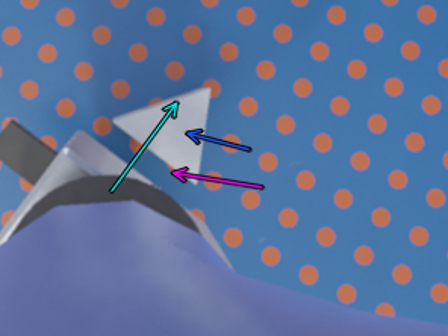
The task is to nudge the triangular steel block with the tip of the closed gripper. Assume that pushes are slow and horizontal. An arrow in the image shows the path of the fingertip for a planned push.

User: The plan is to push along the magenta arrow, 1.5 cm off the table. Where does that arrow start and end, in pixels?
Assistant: From (262, 187) to (173, 173)

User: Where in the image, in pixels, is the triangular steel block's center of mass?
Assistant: (170, 129)

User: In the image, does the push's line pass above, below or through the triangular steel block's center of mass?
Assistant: Below it

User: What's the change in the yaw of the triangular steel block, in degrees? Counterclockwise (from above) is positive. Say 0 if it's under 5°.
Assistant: -34
